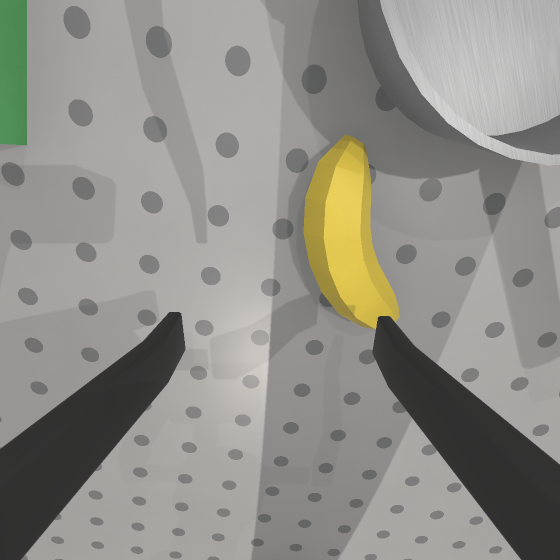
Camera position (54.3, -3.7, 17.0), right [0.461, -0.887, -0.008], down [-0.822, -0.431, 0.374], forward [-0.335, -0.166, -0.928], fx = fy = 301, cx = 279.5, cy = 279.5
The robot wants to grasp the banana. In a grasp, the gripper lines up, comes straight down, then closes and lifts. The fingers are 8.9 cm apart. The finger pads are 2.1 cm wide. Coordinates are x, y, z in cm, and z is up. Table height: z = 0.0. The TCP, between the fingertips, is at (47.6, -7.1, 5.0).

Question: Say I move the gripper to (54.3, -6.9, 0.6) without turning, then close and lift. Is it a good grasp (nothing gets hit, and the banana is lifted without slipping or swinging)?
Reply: Yes

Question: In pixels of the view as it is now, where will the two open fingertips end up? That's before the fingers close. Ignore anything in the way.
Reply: (252, 188) and (421, 191)

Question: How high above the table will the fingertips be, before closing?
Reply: 0.6 cm

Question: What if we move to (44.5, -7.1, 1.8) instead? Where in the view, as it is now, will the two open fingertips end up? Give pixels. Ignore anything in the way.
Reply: (181, 342) and (331, 345)

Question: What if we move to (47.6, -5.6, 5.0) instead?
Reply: (154, 319) and (349, 323)

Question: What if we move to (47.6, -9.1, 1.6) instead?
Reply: (234, 315) and (387, 318)

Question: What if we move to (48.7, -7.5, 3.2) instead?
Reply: (211, 300) and (385, 303)

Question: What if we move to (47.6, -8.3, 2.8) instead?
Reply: (217, 319) and (382, 323)
